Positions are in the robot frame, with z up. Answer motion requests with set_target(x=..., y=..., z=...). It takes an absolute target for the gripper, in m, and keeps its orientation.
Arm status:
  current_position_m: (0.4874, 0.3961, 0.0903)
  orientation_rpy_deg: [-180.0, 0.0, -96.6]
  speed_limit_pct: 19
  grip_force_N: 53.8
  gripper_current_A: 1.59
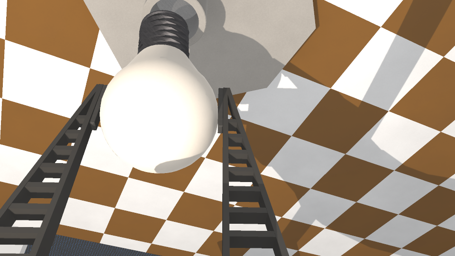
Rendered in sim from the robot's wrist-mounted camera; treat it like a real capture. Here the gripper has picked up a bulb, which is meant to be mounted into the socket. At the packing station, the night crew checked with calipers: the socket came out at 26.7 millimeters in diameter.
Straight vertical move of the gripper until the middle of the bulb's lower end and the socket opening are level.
set_target(x=0.4874, y=0.3961, z=0.0841)
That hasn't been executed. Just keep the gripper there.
set_target(x=0.4874, y=0.3961, z=0.0903)
